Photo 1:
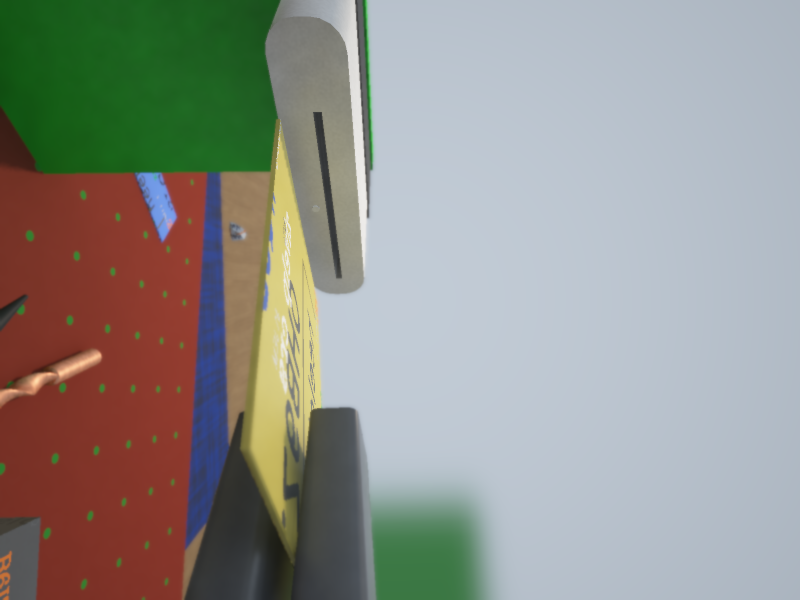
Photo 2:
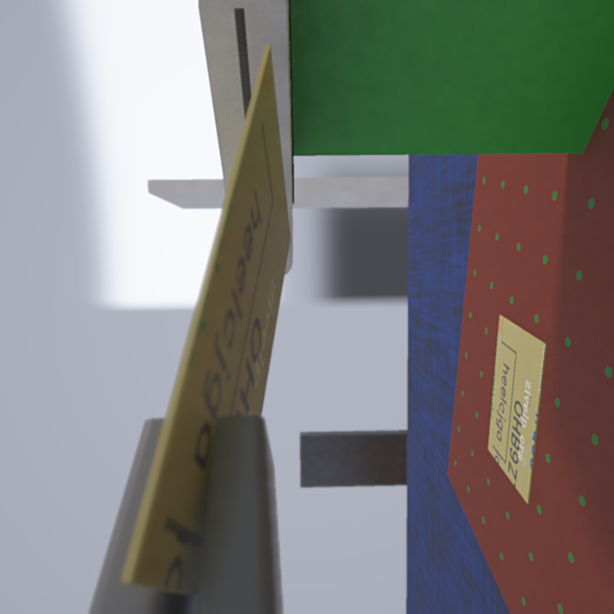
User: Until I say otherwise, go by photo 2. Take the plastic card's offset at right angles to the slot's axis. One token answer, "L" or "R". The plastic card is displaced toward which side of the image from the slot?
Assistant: R

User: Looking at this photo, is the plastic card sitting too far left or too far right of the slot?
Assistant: It's sitting too far right.

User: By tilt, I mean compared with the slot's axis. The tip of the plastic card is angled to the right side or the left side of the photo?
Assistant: It is angled to the right side.

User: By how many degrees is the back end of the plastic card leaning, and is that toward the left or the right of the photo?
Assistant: 6°, toward the left.

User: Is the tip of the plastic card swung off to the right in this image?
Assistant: Yes.

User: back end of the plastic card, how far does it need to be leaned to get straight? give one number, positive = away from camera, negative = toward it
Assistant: -10°

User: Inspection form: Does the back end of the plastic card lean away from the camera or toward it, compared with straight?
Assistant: The back end leans 10° away from the camera.

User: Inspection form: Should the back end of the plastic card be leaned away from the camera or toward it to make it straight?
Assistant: The back end should be leaned 10° toward the camera.

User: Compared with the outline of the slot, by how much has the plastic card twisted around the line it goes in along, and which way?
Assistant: Anticlockwise, 2°.

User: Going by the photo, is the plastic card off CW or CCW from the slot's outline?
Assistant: It's off 2° CCW.

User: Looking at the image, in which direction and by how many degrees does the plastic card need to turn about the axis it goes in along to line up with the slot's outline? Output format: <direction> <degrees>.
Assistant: clockwise 2
